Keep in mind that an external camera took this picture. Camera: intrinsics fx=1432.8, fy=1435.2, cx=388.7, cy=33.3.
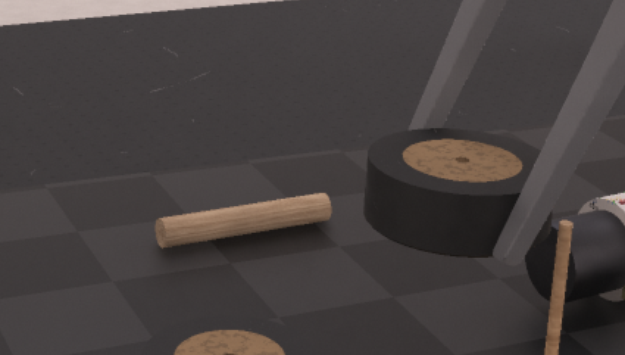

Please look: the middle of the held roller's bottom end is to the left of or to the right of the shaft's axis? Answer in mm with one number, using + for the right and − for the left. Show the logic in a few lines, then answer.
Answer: Bottom at (456, 219), shaft at (566, 223)
Gap along the axis ≈ 2.7 mm
Pushed straight on, it lands at (455, 229)
Its miss has a component of 109.1 px to the left
Scale that way ≈ 3.72 px/mm
Offset = 109.1 / 3.72 = 29.3 mm
Final answer: -29.3
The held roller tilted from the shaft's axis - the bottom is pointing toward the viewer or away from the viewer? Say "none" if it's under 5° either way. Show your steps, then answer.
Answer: Bottom at (456, 219)
10 mm back along its center line: (460, 184)
If it were straight, that would be at (459, 184)
The difference has a component of 0.3 px away from the viewer
At about 1.43 px/mm, that's 0.3 / 1.43 = 0.2 mm
Its top leans asin(0.2 / 10) = 1° that way, so its bottom points toward the viewer
Final answer: none
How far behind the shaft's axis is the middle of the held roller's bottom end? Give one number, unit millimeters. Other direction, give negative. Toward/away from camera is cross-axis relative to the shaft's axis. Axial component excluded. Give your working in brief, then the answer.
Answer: Bottom at (456, 219), shaft at (566, 223)
Gap along the axis ≈ 2.7 mm
Pushed straight on, it lands at (455, 229)
Its miss has a component of 18.6 px toward the viewer
Scale that way ≈ 1.48 px/mm
Offset = 18.6 / 1.48 = 12.6 mm
Final answer: -12.6
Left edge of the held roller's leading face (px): (364, 208)
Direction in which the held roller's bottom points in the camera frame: [-0.08, 0.96, 0.26]
